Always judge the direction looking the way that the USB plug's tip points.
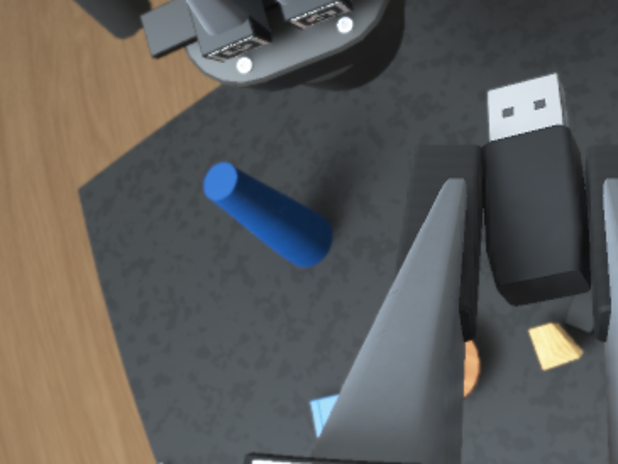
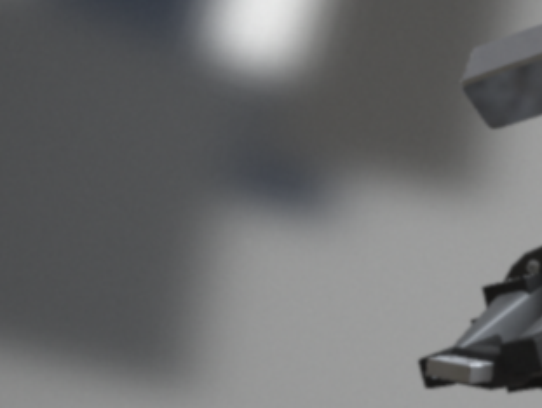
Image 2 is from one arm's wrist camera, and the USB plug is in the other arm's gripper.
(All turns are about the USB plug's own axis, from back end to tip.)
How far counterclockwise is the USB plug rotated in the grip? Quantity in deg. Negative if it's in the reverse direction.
17
